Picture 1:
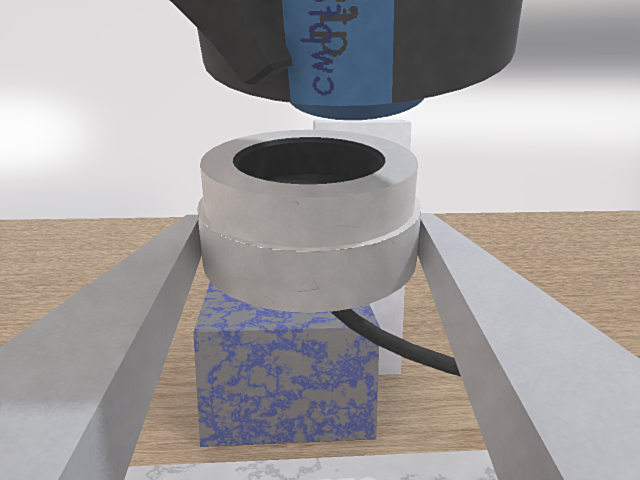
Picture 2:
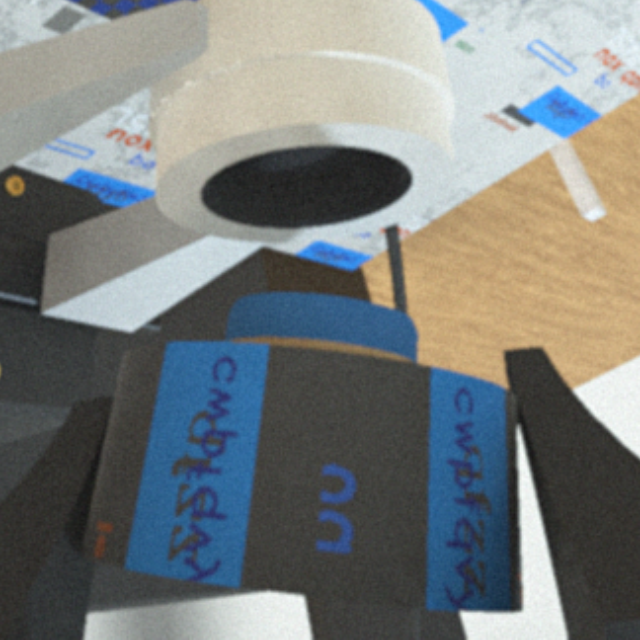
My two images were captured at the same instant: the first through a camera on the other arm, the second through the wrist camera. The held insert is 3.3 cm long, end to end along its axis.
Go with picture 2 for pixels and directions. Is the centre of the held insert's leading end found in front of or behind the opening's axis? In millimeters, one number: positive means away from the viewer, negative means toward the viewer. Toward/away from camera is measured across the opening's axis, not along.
10.9
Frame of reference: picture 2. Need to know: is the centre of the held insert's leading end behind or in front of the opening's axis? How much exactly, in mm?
behind, 10.9 mm
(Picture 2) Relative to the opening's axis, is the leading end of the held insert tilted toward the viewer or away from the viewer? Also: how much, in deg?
toward, 3°
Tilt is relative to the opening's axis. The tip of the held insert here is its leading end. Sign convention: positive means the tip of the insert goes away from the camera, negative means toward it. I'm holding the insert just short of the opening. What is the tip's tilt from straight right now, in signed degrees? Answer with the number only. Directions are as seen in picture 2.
-3
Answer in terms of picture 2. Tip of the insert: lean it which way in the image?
Left
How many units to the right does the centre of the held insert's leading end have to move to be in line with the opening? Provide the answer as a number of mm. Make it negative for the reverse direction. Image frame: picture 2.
-1.1
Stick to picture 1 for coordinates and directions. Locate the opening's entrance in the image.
x=309, y=157
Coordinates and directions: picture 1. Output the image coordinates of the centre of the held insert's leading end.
x=356, y=90
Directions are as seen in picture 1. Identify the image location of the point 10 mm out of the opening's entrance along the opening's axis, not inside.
x=309, y=112
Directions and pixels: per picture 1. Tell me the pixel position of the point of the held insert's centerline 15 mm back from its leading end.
x=355, y=12
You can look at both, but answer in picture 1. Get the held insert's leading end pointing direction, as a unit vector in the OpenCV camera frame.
[0.05, 0.80, 0.59]
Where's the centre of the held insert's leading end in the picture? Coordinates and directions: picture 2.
x=324, y=314
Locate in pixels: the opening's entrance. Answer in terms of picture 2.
x=307, y=191
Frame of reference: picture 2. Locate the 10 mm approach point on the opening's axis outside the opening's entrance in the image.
x=312, y=256
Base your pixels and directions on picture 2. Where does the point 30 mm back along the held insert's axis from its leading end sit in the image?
x=302, y=555
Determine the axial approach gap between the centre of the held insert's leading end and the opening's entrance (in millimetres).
15.6 mm
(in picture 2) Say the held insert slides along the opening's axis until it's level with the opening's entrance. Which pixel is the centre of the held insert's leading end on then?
x=316, y=215
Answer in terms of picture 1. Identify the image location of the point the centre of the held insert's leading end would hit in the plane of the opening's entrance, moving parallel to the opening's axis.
x=354, y=165
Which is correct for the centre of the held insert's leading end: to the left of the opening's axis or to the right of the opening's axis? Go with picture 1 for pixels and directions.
right
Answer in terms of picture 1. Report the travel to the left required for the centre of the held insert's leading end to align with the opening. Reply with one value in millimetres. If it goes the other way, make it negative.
9.8
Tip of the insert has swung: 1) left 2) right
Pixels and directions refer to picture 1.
2
